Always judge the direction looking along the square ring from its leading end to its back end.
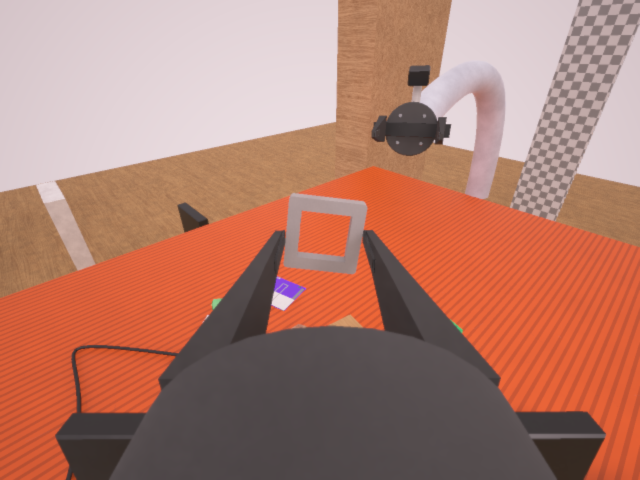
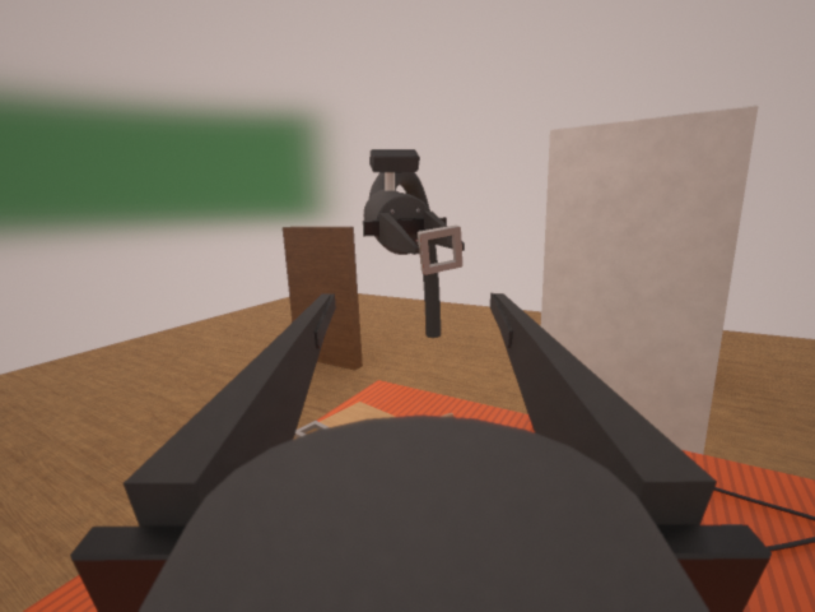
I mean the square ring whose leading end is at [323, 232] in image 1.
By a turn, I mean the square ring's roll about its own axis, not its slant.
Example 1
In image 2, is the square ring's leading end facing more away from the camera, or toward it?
toward
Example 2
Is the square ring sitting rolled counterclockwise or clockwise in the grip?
counterclockwise
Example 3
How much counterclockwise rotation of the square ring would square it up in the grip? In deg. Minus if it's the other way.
-7
